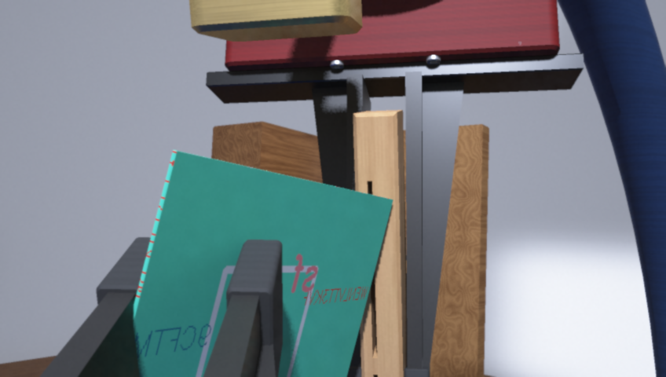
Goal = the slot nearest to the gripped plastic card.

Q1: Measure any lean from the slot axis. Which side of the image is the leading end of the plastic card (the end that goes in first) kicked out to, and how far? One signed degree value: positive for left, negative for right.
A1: -24.6°
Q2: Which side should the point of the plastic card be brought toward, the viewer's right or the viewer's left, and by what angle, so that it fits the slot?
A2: The viewer's left, 24.6°
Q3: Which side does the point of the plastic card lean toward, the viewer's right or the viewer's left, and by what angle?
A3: The viewer's right, 24.6°
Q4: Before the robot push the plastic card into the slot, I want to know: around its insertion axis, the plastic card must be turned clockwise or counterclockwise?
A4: Counterclockwise
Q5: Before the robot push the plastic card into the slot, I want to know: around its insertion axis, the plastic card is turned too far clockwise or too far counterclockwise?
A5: Too far clockwise
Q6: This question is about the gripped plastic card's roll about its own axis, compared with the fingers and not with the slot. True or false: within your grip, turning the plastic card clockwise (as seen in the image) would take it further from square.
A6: True
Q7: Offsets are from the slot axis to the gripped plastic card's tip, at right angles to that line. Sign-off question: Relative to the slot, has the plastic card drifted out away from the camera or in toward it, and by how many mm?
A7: Out away from the camera, 3.7 mm
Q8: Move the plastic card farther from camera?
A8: No
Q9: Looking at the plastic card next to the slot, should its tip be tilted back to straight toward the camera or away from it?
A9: Its tip should be tilted back toward the camera.
